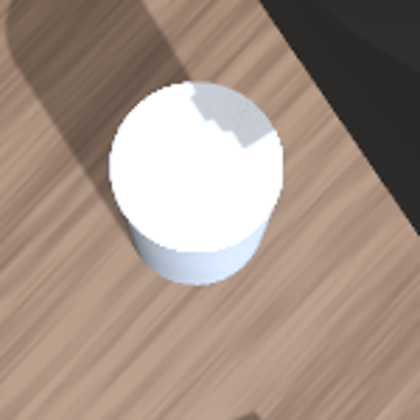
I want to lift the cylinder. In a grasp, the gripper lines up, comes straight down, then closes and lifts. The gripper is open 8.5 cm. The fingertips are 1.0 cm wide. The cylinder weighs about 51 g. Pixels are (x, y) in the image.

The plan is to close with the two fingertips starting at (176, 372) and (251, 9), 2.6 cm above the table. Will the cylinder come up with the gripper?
Yes.
